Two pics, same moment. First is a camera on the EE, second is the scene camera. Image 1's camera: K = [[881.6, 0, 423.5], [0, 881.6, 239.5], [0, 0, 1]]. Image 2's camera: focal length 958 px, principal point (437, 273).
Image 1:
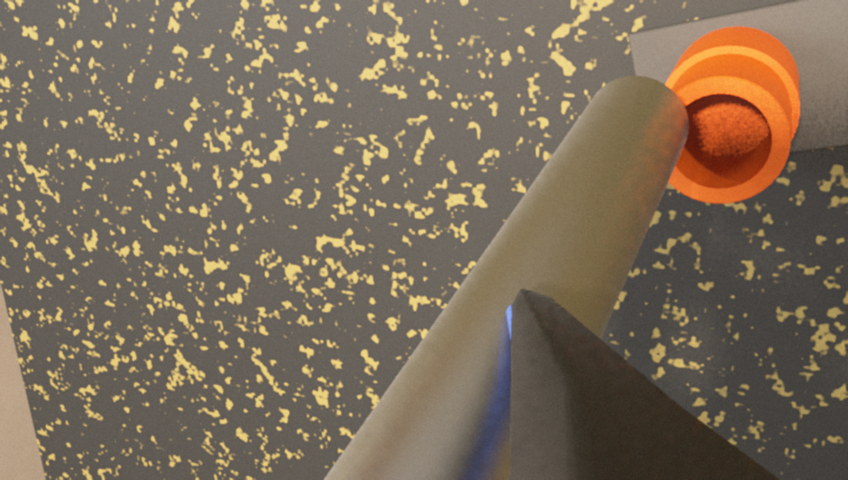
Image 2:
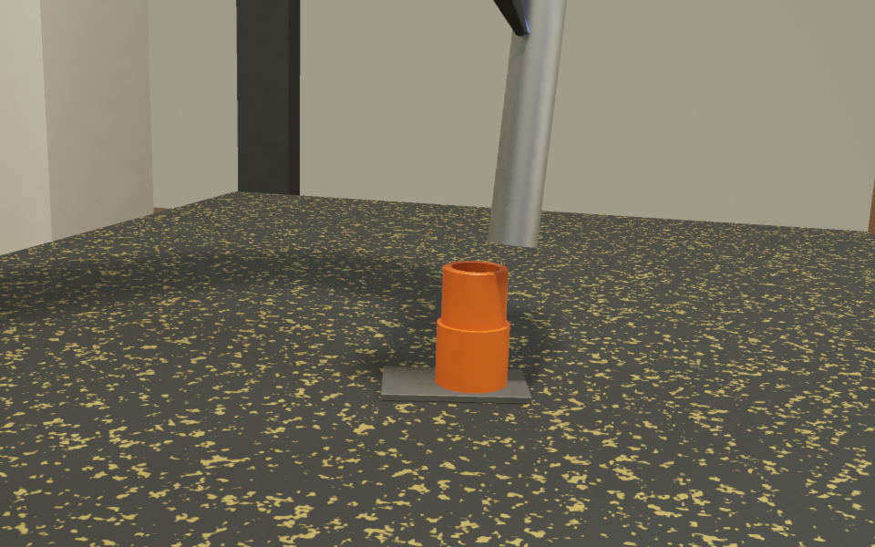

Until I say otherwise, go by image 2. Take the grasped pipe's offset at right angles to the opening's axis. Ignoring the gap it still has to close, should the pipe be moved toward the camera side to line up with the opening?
No

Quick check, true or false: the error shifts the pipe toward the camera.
True

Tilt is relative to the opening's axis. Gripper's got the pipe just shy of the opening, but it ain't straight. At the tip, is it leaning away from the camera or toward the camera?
Toward

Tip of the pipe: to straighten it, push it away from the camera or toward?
Away

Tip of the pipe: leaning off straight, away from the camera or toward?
Toward

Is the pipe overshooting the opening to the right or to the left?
right

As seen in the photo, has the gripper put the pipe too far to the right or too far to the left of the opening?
It has put it too far to the right.

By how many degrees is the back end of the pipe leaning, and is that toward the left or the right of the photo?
4°, toward the right.
